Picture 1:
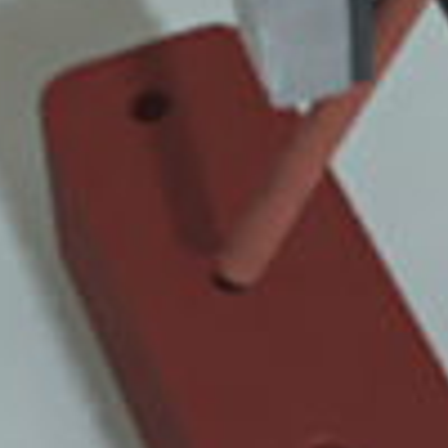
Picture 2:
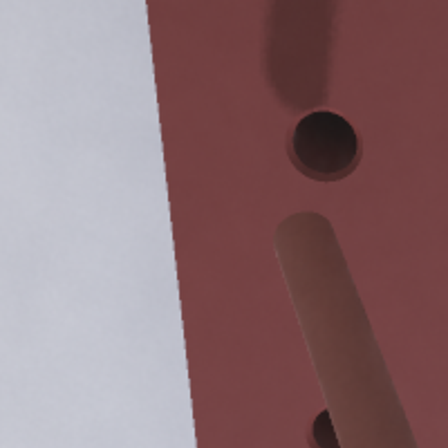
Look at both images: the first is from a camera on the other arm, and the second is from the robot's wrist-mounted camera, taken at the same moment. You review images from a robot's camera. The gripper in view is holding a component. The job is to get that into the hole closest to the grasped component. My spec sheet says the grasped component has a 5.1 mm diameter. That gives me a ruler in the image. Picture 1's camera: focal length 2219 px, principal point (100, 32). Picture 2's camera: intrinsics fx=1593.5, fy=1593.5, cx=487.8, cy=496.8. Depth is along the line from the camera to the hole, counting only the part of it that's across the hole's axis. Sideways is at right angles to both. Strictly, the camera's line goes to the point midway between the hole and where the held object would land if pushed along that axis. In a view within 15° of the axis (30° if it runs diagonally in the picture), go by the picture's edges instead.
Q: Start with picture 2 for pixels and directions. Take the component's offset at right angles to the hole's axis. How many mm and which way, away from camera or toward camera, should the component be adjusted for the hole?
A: 5.1 mm toward the camera.
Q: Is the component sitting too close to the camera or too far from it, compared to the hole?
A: Too far
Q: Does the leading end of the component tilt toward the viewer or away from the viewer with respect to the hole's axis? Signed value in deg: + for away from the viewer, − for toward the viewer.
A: -2
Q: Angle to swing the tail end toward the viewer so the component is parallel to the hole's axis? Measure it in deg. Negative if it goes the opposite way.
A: 2
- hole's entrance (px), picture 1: (232, 270)
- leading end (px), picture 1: (239, 266)
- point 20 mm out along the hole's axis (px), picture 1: (228, 168)
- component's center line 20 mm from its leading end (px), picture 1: (297, 169)
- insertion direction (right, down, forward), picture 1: [0.07, 0.66, 0.75]
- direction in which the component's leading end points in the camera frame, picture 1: [-0.27, 0.61, 0.75]
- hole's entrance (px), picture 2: (324, 144)
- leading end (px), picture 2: (303, 238)
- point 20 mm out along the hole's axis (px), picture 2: (291, 241)
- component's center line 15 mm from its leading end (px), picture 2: (341, 344)
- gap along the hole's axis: 7.9 mm
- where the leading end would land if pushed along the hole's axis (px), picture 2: (316, 201)
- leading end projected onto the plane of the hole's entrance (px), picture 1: (241, 305)
